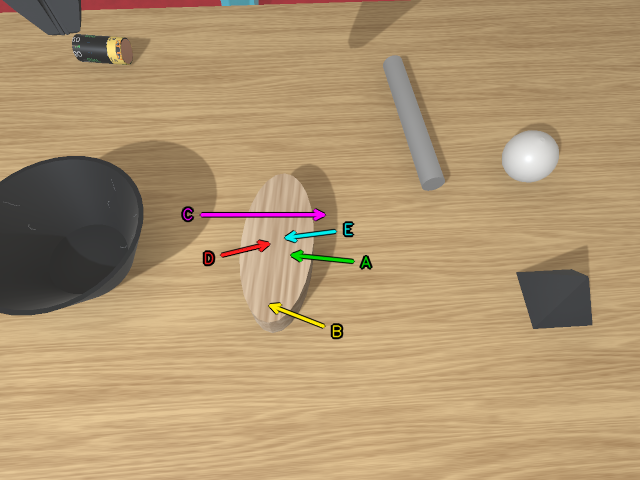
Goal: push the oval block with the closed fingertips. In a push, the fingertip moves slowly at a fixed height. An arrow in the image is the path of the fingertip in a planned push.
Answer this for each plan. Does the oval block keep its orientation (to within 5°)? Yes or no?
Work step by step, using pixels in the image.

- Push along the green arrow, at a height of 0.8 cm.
Center of mass: (278, 249)
Path: (352, 261) to (292, 255)
Looking along the push, its line passes 0.1 cm left of the center of mass.
That leaves almost no lever to turn it.
Answer: Yes
